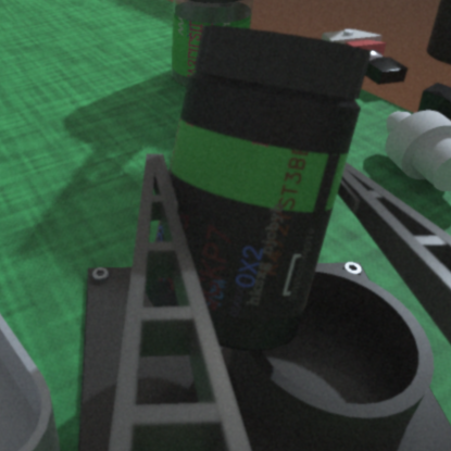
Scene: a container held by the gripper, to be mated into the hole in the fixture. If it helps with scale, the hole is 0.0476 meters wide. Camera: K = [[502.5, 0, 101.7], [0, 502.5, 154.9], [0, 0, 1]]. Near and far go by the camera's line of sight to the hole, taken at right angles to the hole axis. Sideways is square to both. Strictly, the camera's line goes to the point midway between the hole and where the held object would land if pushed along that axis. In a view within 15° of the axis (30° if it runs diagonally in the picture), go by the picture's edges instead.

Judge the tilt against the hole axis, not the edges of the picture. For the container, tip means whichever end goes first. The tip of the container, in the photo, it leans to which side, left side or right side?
left
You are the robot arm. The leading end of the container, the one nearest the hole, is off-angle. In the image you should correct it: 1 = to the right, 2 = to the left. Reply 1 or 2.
1
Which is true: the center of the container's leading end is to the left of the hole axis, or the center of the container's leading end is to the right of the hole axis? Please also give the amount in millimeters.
32.0 mm left
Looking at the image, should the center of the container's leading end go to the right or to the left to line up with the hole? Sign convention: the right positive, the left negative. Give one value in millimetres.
32.0
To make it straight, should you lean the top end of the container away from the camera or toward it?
toward
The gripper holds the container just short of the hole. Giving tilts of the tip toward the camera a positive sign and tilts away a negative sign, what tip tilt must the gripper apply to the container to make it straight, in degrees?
-24°
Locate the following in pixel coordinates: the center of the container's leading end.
[218, 308]
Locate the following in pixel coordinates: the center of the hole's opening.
[330, 329]
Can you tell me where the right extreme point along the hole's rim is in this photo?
[418, 356]
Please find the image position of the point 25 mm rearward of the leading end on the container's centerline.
[236, 231]
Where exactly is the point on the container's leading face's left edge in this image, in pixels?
[154, 286]
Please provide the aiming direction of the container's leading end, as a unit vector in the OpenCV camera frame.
[-0.17, 0.96, 0.22]
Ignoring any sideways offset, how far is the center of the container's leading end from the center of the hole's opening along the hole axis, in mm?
8.6 mm
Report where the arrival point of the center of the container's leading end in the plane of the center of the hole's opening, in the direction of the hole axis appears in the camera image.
[216, 327]
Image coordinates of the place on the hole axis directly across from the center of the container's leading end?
[336, 310]
